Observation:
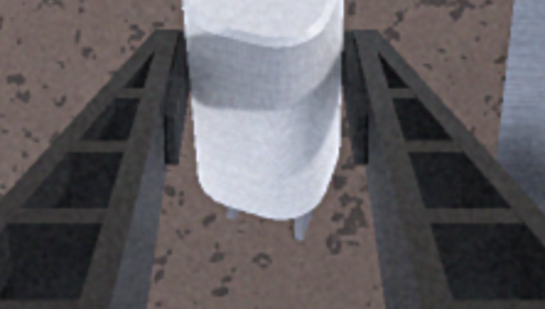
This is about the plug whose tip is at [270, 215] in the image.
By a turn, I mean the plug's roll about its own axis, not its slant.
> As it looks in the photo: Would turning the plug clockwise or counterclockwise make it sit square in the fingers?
counterclockwise
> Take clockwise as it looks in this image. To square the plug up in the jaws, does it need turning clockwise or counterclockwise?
counterclockwise
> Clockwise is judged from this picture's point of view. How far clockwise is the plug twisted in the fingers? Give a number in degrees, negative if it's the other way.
19.7
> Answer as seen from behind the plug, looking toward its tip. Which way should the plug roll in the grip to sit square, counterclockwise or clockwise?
counterclockwise
